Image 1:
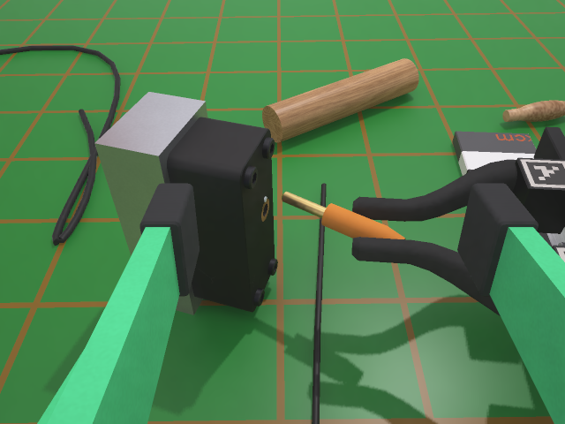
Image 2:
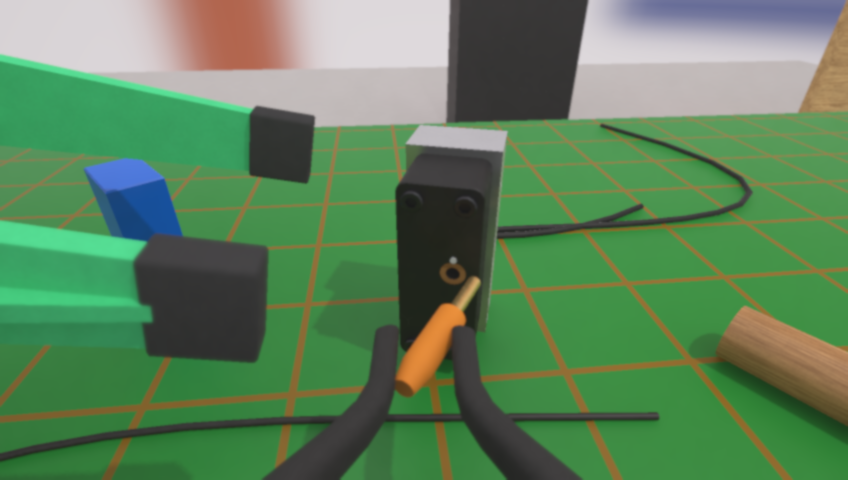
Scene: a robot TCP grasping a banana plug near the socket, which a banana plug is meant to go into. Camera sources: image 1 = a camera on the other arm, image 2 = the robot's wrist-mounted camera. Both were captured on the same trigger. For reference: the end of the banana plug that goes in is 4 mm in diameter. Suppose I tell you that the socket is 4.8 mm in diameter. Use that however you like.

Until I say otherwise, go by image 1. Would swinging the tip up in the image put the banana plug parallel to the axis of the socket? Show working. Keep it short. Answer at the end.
Tip at (283, 196)
30 mm back along its center line: (358, 227)
If it were straight, that would be at (365, 213)
The difference has a component of 15.6 px down in the image
At about 2.92 px/mm, that's 15.6 / 2.92 = 5.3 mm
Its tail end leans asin(5.3 / 30) = 10° that way, so its tip points up in the image
Final answer: No
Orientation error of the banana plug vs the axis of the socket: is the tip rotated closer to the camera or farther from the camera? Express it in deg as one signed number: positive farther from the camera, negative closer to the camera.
10
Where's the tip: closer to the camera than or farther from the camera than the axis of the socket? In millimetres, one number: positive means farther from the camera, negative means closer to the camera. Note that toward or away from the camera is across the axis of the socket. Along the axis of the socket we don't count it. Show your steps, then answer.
Image 1: tip at (283, 196), socket at (265, 210)
Image 2: tip at (475, 280), socket at (452, 273)
Let g be the gap along the axis, d the offset away from image 1's camera, and s the offset downward in image 1
s ≈ -6.3 mm
In image 1 it looks 5.3 mm out along the axis: 0.96 g + 0.27 d + 0.01 s = 5.3
In image 2 it looks 7.2 mm across the axis (right is positive): 0.84 d - 0.54 s = 7.2
Solving: g = 4.3 mm, d = 4.5 mm
Final answer: 4.5
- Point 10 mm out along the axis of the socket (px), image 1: (292, 216)
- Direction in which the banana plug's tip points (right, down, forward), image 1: [-0.84, -0.37, 0.39]
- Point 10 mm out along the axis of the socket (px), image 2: (447, 292)
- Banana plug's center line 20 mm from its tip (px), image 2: (448, 320)
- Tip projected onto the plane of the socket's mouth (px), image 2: (476, 272)
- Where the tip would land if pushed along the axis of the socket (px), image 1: (272, 193)
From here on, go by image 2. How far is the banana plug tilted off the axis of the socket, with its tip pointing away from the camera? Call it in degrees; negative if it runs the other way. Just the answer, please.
-3
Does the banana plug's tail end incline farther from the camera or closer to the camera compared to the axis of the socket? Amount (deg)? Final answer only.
3° farther
